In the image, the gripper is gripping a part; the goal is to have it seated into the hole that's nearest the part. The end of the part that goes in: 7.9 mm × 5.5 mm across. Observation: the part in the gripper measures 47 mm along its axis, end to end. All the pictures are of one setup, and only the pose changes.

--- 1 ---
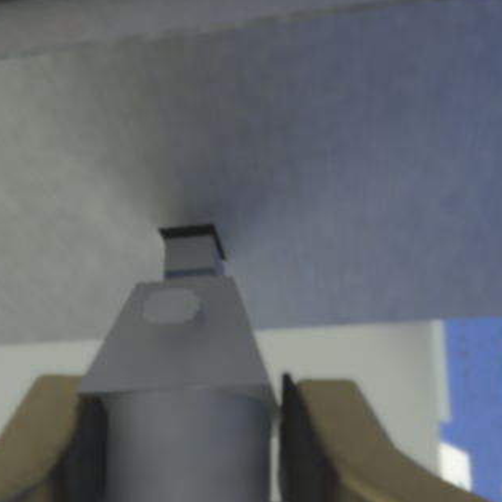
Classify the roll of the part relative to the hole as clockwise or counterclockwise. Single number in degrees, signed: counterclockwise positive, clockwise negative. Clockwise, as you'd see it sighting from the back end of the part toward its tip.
0.3

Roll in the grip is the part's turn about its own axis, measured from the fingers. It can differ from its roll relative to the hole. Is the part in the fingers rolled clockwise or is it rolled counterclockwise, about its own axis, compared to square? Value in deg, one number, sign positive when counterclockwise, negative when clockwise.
11.7

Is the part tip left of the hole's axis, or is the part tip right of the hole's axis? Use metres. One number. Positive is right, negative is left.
0.0003

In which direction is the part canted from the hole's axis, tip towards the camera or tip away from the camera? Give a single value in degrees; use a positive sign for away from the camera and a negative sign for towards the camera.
0.1
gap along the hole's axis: 0.0002 m

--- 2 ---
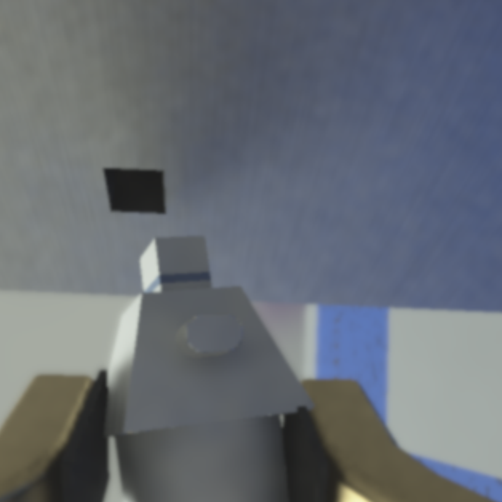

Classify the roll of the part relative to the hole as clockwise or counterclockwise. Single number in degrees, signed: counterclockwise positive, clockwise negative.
-14.2

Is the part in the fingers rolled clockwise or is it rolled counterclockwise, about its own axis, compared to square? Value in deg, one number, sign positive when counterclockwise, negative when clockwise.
-15.6

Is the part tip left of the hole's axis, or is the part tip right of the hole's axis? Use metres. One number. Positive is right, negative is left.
0.0043

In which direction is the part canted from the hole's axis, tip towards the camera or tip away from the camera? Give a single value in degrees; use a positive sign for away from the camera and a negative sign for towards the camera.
-12.7
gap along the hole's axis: 0.0050 m

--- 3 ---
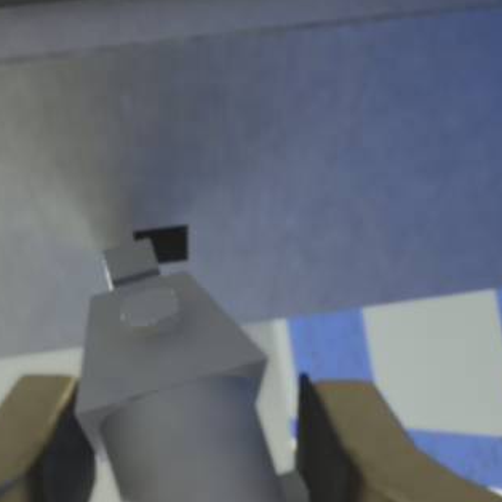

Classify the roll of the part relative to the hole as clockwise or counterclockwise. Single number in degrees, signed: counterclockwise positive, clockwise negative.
0.0

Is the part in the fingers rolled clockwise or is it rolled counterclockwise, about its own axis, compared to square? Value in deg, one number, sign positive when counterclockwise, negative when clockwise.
0.1

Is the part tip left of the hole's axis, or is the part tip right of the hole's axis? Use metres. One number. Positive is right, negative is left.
-0.0042

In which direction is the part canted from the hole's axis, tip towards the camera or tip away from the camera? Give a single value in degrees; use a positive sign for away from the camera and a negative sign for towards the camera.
0.0
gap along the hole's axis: 0.0015 m

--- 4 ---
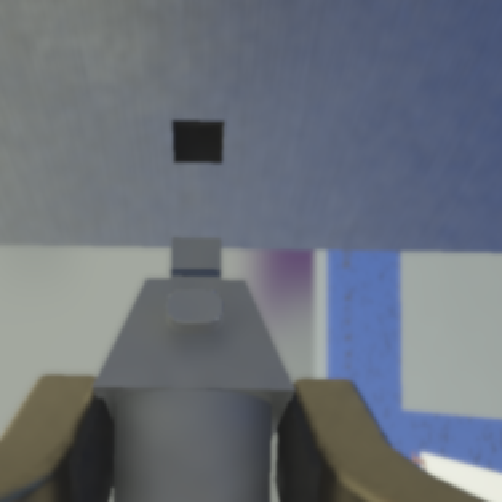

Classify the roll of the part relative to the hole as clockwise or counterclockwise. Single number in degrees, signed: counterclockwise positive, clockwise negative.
0.0

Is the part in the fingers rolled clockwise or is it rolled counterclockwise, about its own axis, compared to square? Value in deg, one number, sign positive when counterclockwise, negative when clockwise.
0.0

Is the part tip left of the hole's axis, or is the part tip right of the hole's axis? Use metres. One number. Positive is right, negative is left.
0.0000

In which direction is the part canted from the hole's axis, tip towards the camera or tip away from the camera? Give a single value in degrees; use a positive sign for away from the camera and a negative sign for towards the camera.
0.0
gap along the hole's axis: 0.0155 m

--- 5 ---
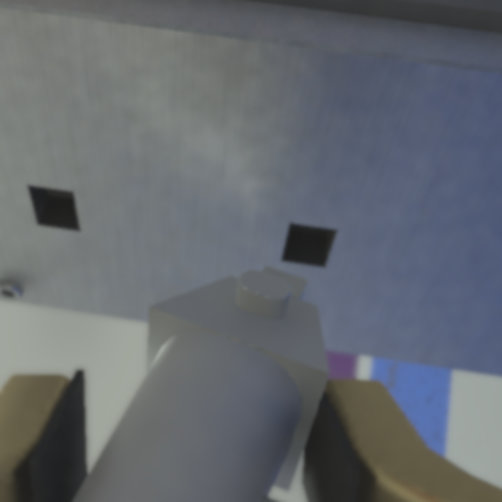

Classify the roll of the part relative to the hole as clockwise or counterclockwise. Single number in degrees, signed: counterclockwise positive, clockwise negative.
0.9

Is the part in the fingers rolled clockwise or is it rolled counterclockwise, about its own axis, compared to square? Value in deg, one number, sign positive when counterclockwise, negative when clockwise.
-4.8

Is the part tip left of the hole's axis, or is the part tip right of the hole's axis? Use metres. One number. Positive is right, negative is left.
-0.0028

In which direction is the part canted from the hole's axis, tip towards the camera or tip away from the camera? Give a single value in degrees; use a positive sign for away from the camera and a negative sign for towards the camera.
16.1
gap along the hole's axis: 0.0103 m

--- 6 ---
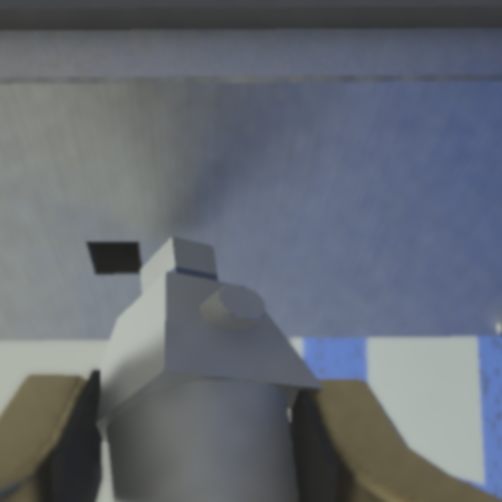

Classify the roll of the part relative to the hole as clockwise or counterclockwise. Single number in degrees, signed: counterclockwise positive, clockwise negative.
-30.9

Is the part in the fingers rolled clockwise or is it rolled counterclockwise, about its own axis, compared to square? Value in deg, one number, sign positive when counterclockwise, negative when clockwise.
-30.7

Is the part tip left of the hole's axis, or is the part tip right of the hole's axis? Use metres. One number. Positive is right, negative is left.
0.0073

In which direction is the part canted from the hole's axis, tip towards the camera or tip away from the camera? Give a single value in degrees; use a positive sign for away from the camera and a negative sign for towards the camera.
2.8
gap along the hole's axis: 0.0024 m

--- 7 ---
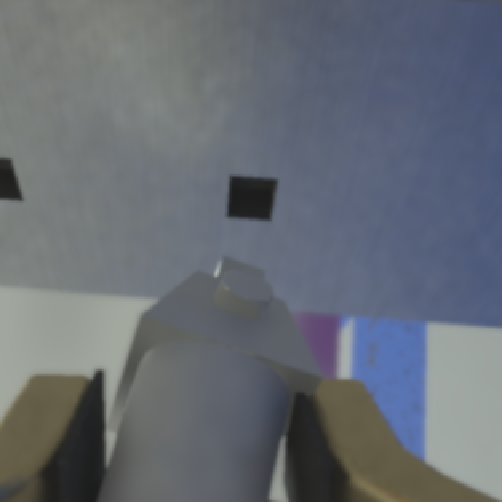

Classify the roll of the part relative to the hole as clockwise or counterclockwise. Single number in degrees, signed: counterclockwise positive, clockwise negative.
-12.5

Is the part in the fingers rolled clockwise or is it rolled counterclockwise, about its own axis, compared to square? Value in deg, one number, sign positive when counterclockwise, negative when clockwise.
-14.6

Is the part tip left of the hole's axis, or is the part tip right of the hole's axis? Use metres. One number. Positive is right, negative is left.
-0.0013

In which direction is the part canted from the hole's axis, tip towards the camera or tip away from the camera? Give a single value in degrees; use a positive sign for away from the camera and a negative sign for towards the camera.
13.2
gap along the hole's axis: 0.0140 m

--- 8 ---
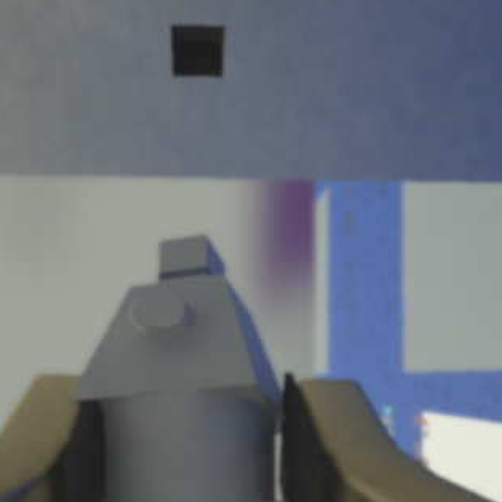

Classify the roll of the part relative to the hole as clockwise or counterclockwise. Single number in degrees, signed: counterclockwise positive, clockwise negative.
18.1

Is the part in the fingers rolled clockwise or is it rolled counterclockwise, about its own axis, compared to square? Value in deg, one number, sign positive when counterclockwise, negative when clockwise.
18.1

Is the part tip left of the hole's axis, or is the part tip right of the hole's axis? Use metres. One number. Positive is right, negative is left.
-0.0001

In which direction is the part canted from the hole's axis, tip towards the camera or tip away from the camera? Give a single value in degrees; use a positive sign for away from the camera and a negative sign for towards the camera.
0.1
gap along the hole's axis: 0.0241 m
